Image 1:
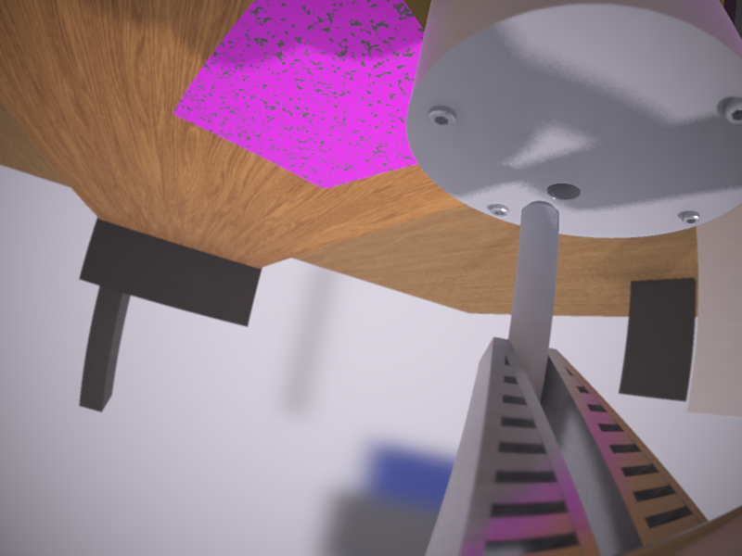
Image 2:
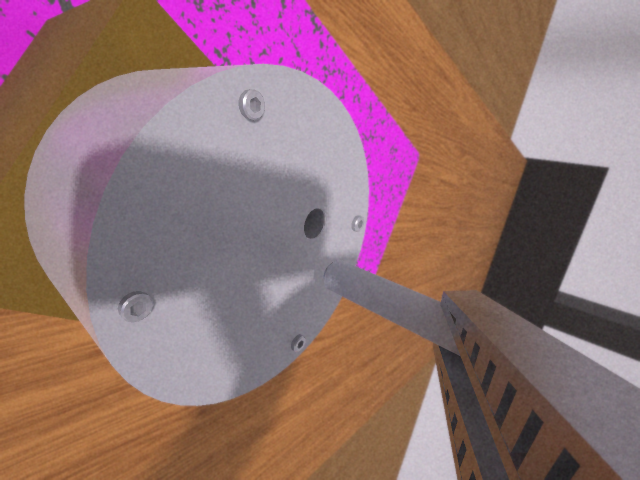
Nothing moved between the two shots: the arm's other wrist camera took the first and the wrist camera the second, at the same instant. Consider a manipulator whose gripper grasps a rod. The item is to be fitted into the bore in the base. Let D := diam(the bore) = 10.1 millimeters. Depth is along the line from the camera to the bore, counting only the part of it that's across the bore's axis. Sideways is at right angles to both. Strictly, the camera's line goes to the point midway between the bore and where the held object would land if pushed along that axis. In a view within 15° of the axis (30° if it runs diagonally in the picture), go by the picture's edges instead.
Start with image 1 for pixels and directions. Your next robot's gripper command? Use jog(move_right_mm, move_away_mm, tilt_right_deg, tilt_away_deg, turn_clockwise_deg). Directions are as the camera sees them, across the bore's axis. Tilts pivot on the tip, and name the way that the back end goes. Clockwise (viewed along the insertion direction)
jog(6.2, 11.2, -1, 1, 0)
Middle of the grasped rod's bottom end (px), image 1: [540, 206]
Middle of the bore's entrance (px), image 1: [563, 192]
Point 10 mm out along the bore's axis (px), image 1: [562, 224]
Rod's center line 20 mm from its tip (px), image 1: [535, 283]
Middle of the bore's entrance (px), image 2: [315, 224]
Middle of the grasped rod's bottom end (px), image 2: [330, 272]
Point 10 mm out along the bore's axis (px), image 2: [339, 232]
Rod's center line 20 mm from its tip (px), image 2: [386, 298]
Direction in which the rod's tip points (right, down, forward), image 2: [-0.73, -0.30, 0.61]
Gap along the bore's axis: 10.4 mm
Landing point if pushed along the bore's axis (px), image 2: [305, 261]
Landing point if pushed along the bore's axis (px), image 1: [542, 171]
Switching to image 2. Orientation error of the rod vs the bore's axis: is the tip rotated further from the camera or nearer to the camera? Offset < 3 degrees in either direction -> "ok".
ok
